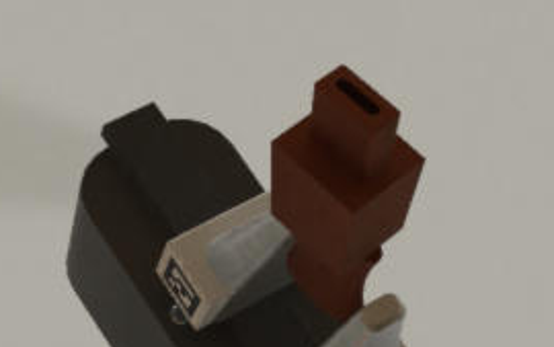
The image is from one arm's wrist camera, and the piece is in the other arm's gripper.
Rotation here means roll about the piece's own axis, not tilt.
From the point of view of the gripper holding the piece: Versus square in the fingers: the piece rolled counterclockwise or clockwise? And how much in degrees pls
Clockwise, 9°
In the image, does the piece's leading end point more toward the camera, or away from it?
Toward
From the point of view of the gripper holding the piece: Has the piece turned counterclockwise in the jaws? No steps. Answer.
No
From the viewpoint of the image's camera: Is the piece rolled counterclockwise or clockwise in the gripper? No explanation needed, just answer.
Counterclockwise
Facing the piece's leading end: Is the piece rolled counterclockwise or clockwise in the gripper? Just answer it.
Counterclockwise
